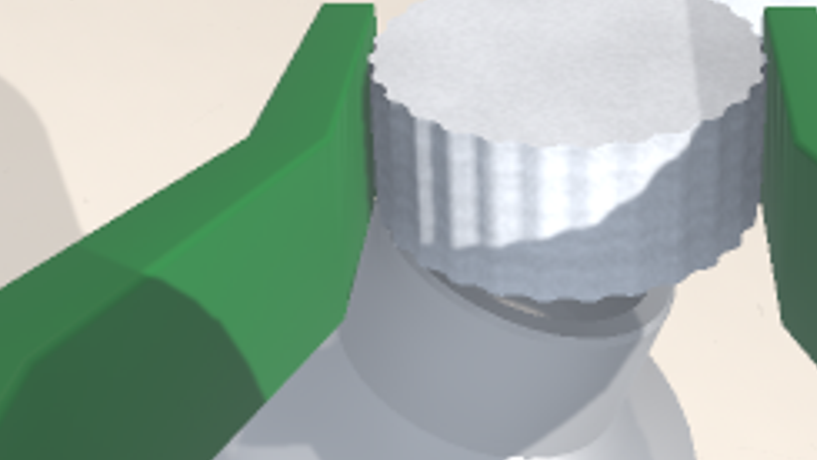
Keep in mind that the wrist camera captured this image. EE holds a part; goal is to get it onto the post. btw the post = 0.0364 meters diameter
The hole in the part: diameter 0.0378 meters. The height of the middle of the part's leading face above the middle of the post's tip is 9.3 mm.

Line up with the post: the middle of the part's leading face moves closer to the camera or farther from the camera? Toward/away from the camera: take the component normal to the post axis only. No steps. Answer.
farther
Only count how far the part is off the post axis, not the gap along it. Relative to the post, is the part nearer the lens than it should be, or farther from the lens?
Nearer
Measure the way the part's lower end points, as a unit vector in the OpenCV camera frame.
[0.00, 0.92, 0.40]
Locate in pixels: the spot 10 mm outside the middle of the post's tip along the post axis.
[563, 163]
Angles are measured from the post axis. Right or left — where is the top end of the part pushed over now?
It is pushed over to the left.
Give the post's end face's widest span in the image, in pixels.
302
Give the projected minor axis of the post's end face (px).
168
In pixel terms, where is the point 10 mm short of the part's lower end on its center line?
[568, 109]
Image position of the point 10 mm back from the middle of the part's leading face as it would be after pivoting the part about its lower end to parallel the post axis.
[602, 117]
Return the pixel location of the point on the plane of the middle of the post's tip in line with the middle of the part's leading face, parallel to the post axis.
[538, 253]
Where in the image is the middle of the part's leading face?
[568, 188]
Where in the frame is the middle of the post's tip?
[532, 231]
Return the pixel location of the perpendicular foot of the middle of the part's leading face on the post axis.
[561, 167]
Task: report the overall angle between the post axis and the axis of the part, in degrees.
22
